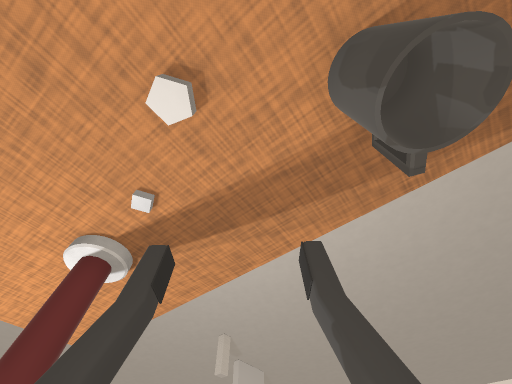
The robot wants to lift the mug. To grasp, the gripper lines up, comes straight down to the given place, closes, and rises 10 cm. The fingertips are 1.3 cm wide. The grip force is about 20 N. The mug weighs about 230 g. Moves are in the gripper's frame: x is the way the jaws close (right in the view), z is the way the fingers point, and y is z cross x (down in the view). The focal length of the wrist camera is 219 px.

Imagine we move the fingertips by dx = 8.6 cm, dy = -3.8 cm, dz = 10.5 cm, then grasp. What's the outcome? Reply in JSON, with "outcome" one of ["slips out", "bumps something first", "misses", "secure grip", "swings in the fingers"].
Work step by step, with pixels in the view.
Open fingertips: (312, 112) and (390, 110)
Their height above the table: 6.0 cm
Way in: clear.
The fingers overlap it by 3.9 cm from their tips.
Width at the pads: 1.0 cm
Once gripped, the pads press on it about 5° from head-on.
Weight: about 230 g
Center of mass: (390, 89), 3.4 cm horizontally from the middle of where it's gripped
The pads can hold that.
Answer: {"outcome": "secure grip"}
